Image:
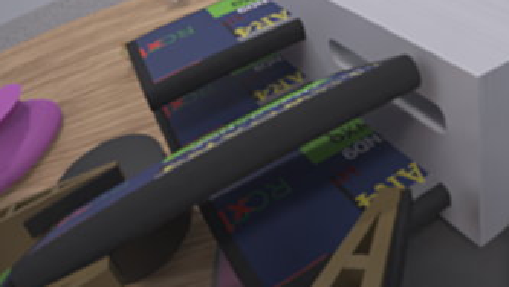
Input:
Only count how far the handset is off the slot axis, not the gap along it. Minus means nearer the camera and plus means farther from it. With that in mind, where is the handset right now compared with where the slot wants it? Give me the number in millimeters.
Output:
-2 mm

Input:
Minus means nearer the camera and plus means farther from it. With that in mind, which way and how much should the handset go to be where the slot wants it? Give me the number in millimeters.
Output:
+2 mm

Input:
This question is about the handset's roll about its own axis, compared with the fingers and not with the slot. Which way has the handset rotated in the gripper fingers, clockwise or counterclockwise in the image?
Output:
Counterclockwise

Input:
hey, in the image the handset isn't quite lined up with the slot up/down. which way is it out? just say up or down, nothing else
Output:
up

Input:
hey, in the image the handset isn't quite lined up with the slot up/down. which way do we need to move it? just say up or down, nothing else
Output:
down

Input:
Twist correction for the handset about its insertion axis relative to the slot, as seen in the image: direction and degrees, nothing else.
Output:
clockwise 29.2°

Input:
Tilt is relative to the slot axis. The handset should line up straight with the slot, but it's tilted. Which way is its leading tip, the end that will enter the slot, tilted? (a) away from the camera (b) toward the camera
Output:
b
